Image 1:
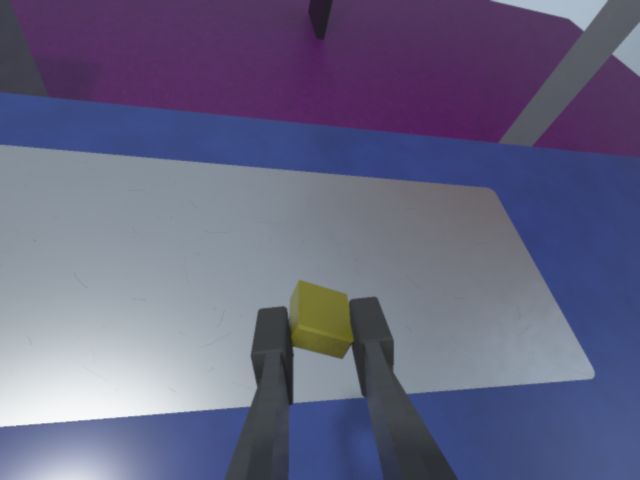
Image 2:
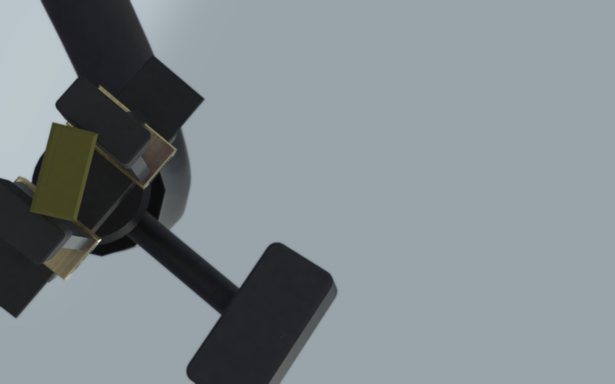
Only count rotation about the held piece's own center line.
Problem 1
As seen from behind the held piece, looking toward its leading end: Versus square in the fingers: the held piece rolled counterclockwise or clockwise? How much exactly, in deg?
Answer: 26 degrees clockwise
